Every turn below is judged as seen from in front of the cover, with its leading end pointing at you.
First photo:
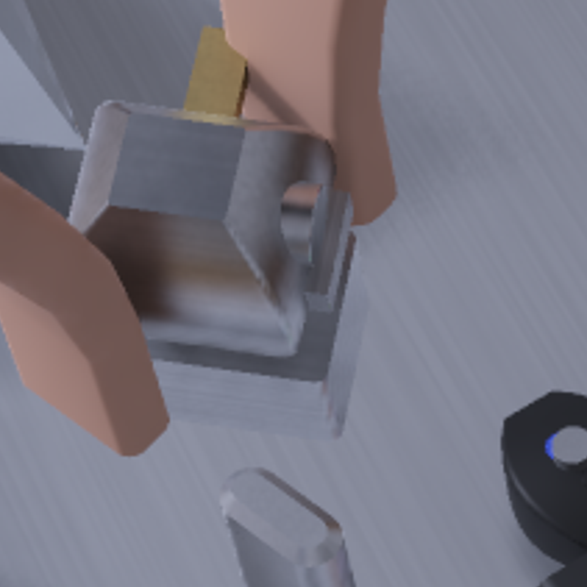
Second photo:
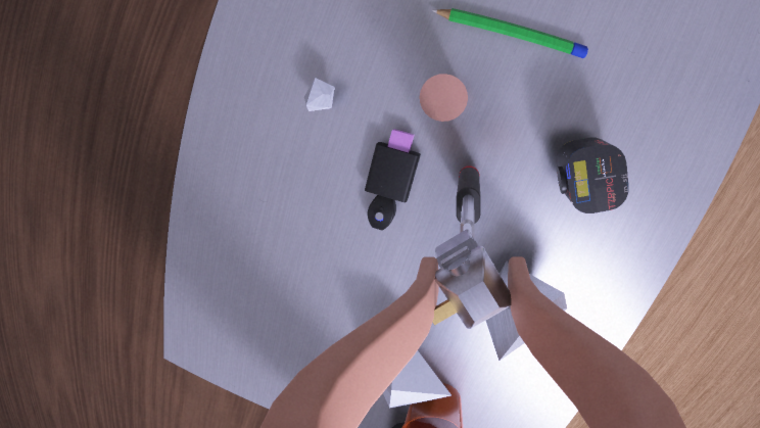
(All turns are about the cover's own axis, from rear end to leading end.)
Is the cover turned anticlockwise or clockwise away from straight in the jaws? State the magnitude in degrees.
clockwise, 30°
